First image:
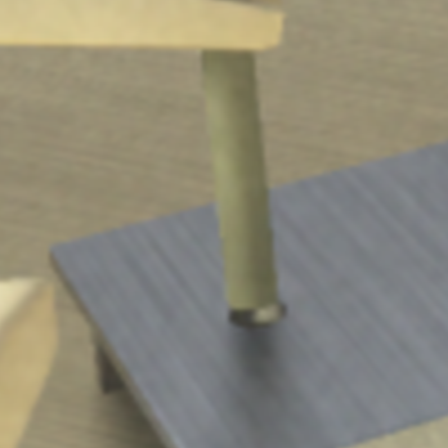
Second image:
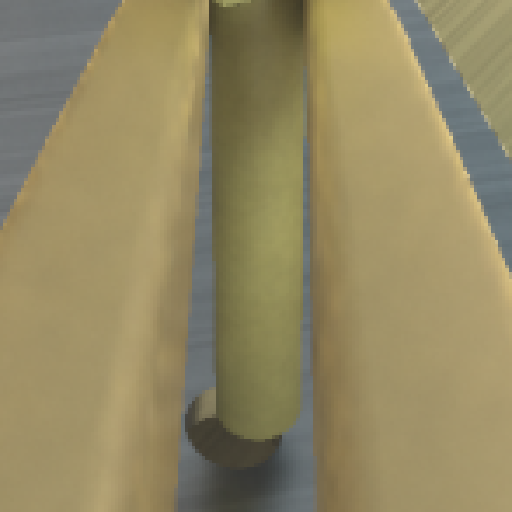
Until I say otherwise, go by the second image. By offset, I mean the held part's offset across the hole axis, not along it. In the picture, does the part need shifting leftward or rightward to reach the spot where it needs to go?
It needs shifting leftward.
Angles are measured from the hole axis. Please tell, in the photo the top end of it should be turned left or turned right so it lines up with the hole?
right
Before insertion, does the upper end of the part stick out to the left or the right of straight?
left
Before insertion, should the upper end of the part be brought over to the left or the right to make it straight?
right
